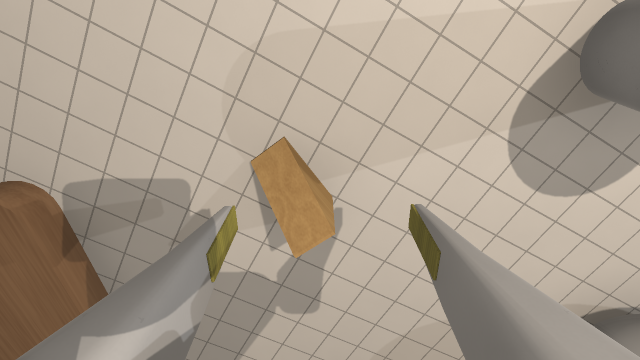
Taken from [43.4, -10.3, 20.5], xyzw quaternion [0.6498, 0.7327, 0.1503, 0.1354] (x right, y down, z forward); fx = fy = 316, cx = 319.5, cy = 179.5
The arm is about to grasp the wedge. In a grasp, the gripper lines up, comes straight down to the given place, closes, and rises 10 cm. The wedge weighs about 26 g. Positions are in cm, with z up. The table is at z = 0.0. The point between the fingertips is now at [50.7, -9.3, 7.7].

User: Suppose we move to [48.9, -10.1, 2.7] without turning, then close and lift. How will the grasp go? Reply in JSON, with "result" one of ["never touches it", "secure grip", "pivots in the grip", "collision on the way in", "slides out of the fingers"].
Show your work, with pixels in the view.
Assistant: Open fingertips: [243, 145] and [380, 144]
Their height above the table: 2.7 cm
Way in: clear.
Between the pads: nothing. They close 1.8 cm to the side of it.
Answer: {"result": "never touches it"}

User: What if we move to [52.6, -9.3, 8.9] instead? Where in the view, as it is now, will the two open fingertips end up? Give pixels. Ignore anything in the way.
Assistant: [229, 267] and [406, 265]

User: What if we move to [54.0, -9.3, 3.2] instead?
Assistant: [253, 227] and [379, 226]

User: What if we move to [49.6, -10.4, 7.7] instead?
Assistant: [212, 193] and [389, 191]

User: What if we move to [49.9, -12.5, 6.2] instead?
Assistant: [179, 181] and [341, 179]

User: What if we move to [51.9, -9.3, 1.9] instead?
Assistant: [258, 187] and [381, 186]

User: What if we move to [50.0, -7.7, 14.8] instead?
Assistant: [231, 343] and [550, 341]

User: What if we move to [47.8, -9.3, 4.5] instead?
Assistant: [252, 138] and [406, 136]
